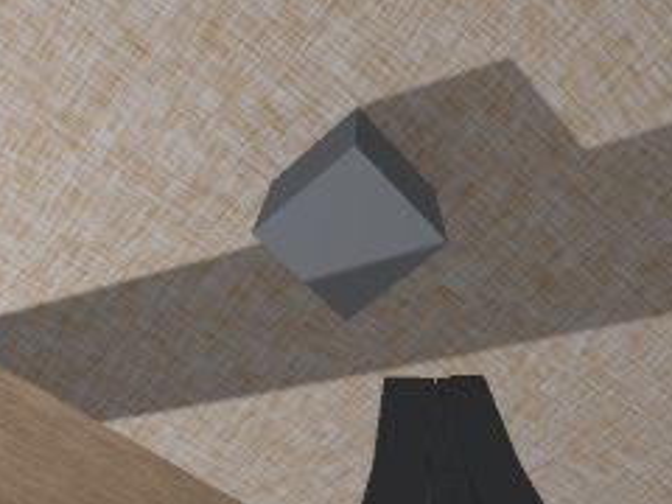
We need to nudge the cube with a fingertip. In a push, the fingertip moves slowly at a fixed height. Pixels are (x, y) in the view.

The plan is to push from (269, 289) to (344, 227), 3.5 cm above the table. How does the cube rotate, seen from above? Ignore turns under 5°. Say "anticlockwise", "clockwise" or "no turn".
no turn
